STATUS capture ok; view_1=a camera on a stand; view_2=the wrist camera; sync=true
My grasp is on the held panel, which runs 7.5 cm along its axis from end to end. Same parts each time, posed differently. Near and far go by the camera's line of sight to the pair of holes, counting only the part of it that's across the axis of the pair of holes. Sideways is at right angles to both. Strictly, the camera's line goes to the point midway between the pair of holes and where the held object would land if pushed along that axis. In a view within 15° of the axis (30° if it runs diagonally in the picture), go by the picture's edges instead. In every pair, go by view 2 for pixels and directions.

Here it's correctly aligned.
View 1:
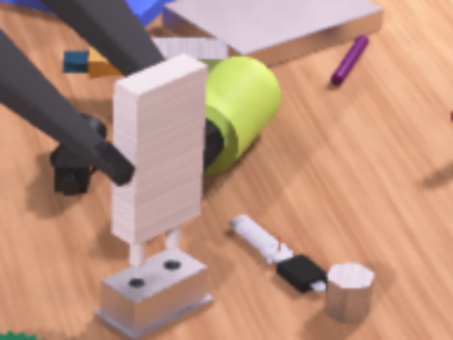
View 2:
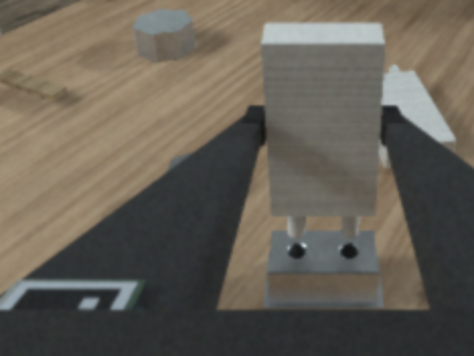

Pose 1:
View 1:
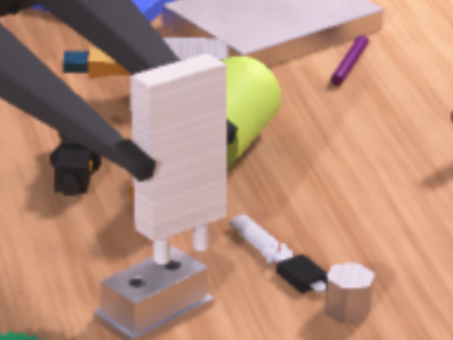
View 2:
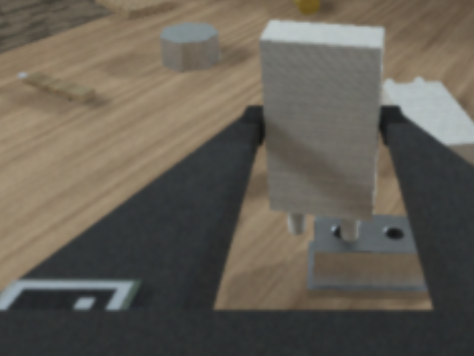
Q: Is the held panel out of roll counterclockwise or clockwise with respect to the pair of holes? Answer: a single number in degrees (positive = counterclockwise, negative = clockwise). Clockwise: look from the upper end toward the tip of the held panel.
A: -9
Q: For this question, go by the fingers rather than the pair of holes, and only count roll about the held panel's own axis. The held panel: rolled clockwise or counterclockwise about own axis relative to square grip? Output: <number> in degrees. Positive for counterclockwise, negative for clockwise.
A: -9
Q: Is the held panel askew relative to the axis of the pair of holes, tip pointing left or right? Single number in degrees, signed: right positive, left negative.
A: +1
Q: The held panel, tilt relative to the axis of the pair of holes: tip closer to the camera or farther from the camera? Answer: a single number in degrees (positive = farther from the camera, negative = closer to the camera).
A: +6
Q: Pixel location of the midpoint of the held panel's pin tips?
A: (323, 232)
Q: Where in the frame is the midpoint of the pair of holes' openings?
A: (368, 232)

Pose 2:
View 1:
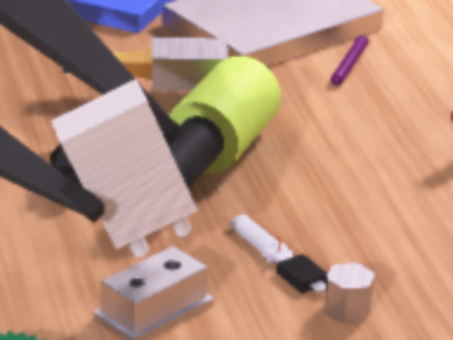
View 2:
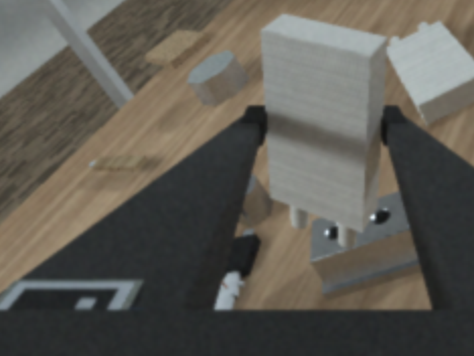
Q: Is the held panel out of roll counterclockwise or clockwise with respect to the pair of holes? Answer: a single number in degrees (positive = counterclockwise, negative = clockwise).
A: -26
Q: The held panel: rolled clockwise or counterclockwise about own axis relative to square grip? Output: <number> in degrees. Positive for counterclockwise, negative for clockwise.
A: -27
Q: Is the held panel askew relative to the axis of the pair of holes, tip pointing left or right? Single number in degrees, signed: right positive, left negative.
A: -24
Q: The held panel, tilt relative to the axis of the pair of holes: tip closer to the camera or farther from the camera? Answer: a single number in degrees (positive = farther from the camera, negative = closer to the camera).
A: +11
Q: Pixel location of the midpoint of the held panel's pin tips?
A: (323, 232)
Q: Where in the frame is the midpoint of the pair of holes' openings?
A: (357, 224)

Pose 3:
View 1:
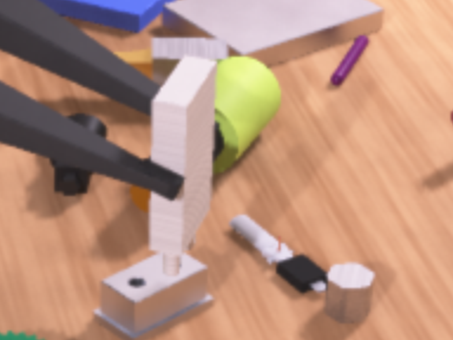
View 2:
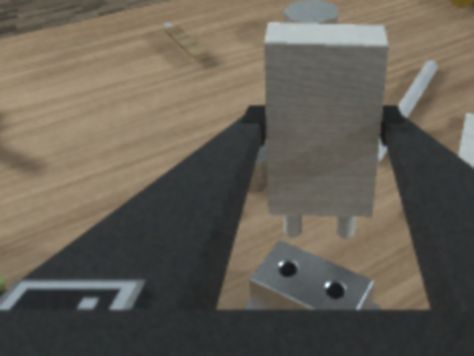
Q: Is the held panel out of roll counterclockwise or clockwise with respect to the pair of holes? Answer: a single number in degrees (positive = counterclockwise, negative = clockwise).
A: +28
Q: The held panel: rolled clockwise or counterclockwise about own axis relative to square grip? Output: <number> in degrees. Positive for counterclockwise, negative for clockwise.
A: 0
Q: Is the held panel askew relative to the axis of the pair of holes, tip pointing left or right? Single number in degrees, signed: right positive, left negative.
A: -2
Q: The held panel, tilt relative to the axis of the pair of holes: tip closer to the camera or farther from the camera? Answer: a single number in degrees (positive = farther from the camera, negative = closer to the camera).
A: 0
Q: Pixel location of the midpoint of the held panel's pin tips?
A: (319, 232)
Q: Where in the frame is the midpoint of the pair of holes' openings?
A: (311, 278)

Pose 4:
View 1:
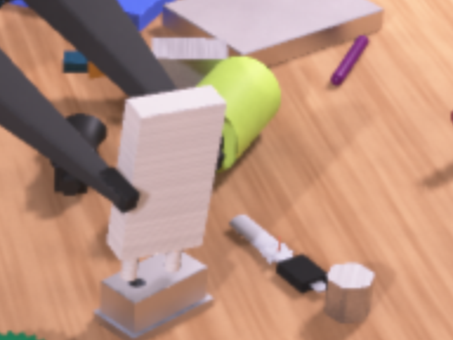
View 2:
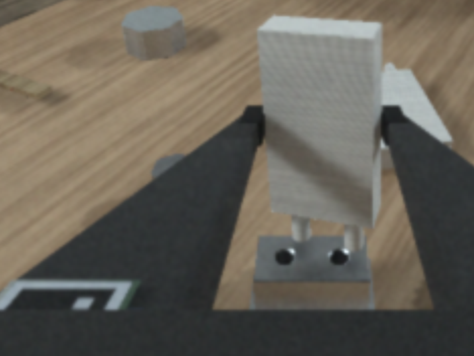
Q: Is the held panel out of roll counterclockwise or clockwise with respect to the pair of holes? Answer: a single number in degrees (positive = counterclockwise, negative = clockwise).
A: -16
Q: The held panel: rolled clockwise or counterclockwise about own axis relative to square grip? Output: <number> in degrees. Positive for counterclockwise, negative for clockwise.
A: -16
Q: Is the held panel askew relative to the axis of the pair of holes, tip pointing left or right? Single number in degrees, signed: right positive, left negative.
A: +2
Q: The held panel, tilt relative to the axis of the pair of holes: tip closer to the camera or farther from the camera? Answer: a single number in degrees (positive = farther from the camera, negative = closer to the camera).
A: -6
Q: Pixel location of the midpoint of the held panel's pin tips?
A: (327, 241)
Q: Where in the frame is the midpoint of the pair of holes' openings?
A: (312, 256)
